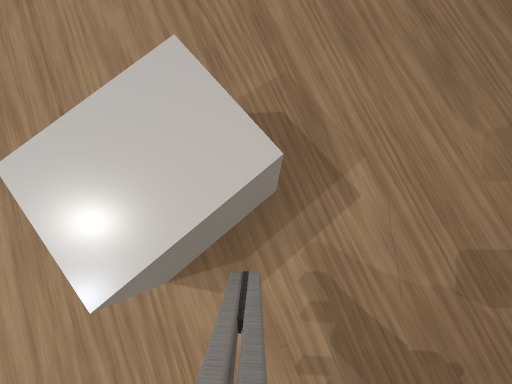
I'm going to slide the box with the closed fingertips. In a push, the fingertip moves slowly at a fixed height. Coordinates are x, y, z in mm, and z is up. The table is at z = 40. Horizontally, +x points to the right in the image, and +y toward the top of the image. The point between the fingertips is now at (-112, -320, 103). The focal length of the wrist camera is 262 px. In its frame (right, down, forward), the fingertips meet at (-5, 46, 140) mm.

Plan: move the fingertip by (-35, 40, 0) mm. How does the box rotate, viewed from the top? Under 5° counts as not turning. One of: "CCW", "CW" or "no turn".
no turn

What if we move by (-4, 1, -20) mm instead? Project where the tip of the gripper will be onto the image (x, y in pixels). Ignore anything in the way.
(242, 271)

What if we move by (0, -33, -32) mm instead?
(249, 326)
